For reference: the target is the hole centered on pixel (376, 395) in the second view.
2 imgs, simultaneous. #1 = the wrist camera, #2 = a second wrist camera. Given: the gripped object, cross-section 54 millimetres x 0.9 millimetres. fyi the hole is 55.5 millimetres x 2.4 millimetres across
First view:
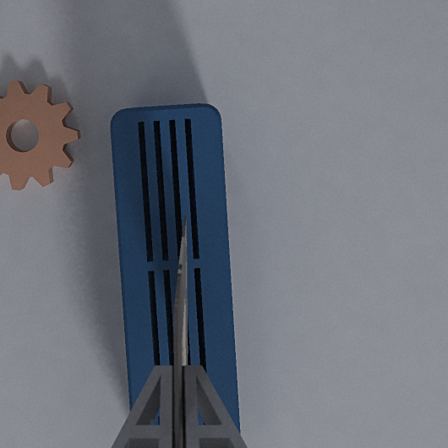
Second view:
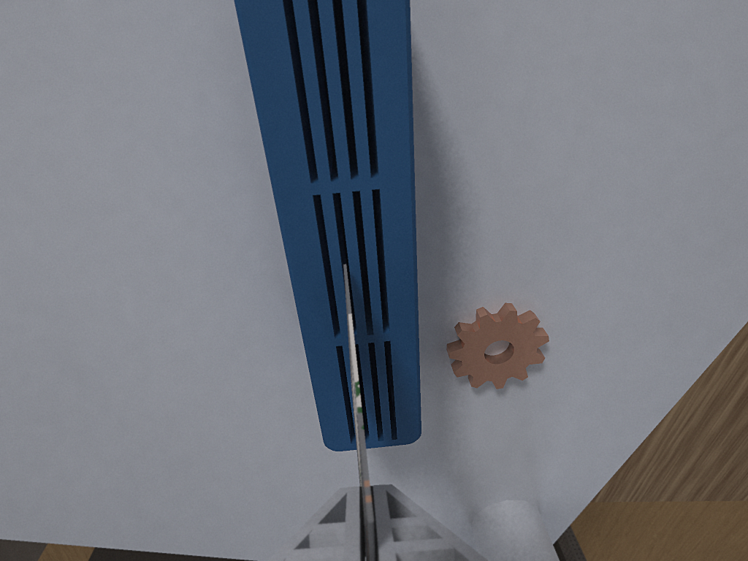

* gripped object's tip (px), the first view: (186, 284)
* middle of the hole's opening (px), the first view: (161, 191)
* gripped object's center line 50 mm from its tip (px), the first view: (182, 350)
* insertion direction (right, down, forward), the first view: [0.01, -0.04, 1.00]
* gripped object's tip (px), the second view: (349, 330)
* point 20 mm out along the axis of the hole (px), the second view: (380, 435)
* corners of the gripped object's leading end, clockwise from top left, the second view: (343, 267), (346, 267), (353, 383), (351, 383)
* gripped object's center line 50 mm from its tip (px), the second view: (359, 445)
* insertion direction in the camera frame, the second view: [-0.06, -0.50, 0.87]
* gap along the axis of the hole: 2.8 mm
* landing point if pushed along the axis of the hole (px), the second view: (348, 325)
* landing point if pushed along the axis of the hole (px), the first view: (186, 281)
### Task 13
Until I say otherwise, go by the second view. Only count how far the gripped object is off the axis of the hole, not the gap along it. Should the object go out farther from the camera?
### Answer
Yes
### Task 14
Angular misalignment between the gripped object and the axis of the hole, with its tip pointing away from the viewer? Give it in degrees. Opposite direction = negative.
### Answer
0
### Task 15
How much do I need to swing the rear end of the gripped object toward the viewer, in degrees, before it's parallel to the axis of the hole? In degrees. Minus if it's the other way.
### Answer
0
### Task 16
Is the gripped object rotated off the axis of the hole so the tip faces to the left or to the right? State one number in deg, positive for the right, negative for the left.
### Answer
-2
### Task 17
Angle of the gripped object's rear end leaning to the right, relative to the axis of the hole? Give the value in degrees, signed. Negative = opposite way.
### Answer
2
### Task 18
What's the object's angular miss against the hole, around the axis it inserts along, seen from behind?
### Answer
3 degrees clockwise
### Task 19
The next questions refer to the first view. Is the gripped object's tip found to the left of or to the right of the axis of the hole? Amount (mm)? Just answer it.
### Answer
right, 10.6 mm
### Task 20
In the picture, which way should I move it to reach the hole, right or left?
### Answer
left
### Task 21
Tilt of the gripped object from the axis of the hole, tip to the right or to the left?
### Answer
right
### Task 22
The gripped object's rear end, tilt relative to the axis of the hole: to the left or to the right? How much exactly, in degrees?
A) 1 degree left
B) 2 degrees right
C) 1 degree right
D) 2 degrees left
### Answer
D
